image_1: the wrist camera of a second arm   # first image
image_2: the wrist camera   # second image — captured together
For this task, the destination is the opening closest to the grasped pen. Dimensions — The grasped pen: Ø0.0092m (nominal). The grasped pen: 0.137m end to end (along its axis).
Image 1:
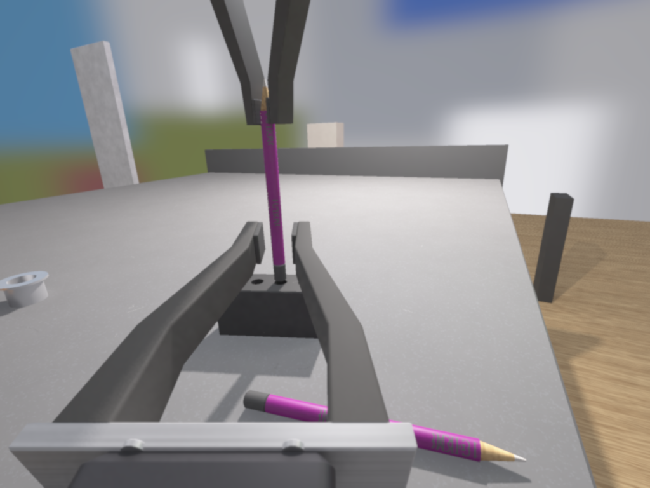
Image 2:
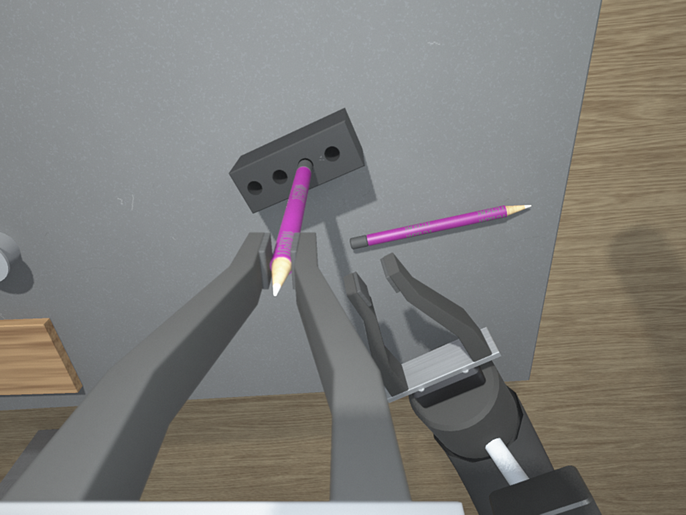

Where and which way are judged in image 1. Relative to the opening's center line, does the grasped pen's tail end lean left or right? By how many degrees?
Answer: 0.0°

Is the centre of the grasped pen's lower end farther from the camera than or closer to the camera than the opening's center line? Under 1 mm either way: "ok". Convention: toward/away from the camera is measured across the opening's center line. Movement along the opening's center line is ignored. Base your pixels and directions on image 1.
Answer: ok

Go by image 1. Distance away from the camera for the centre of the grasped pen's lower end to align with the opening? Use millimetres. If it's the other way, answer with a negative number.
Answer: 0
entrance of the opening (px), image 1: (280, 282)
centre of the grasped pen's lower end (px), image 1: (280, 279)
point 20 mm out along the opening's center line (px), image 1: (278, 257)
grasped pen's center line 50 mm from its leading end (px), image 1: (275, 215)
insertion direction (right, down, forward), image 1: [0.03, 0.95, 0.31]
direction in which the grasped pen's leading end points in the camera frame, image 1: [0.03, 0.95, 0.31]
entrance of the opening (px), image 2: (305, 165)
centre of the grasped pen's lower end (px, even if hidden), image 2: (305, 166)
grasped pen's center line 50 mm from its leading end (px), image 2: (298, 197)
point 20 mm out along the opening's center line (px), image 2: (303, 176)
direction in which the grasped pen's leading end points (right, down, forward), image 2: [0.00, -0.50, 0.86]
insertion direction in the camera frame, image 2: [0.00, -0.50, 0.86]
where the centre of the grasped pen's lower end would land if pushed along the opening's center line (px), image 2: (305, 165)
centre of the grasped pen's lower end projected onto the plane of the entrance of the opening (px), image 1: (280, 282)
